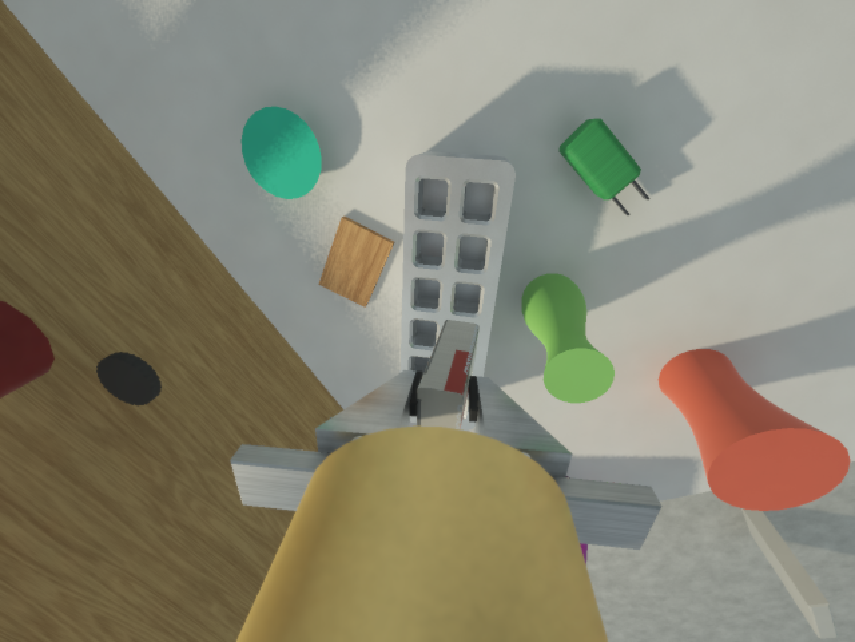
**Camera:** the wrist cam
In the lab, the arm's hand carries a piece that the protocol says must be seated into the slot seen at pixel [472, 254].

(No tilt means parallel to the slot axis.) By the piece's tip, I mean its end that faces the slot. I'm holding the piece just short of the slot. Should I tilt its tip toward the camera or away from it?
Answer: Away from the camera.
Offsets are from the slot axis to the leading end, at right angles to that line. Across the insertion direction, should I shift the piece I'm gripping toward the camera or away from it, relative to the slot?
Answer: I should shift it toward the camera.
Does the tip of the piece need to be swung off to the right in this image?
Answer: No.
